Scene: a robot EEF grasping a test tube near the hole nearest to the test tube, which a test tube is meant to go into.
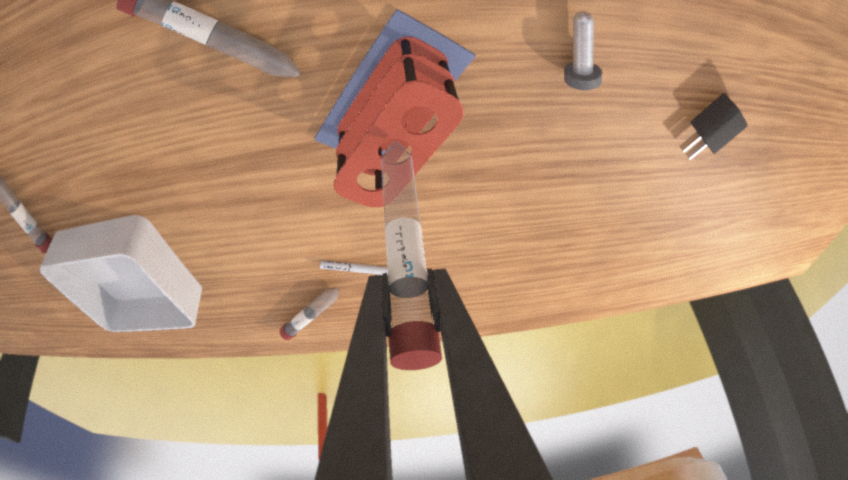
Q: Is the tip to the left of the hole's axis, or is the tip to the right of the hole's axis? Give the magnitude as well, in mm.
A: right, 1 mm

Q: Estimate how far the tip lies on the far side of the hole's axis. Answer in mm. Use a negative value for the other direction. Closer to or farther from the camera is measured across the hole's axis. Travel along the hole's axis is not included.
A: -8

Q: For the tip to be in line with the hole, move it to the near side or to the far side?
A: far side
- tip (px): [395, 143]
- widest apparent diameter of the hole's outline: 34 px
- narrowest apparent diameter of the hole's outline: 26 px
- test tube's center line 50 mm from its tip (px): [402, 222]
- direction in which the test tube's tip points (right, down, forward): [-0.10, -0.78, 0.62]
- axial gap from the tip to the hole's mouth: 3 mm
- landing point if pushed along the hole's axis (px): [394, 140]
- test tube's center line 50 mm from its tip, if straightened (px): [402, 222]
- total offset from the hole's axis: 8 mm
